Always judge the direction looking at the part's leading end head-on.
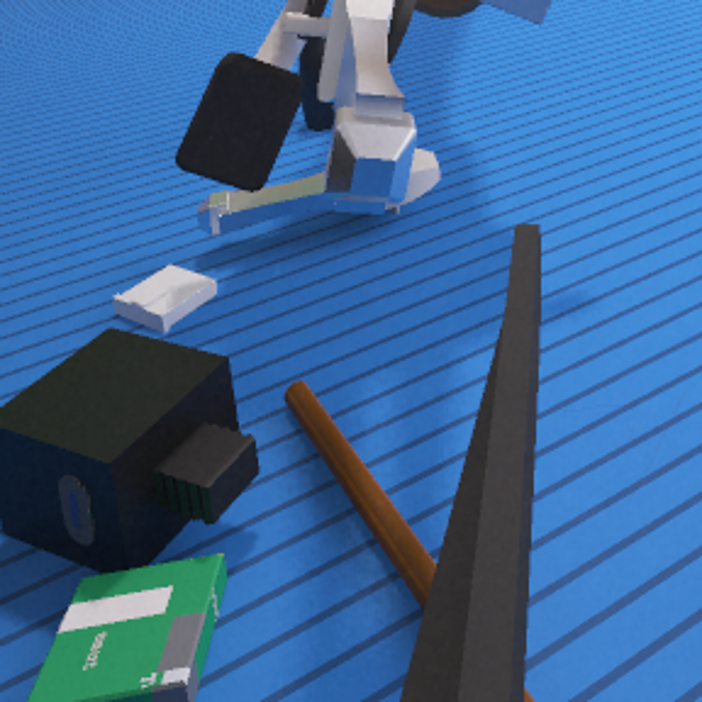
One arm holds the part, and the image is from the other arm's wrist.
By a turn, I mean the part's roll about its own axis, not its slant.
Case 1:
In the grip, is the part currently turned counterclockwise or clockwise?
counterclockwise
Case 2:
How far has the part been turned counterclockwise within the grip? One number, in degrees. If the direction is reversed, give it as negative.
13
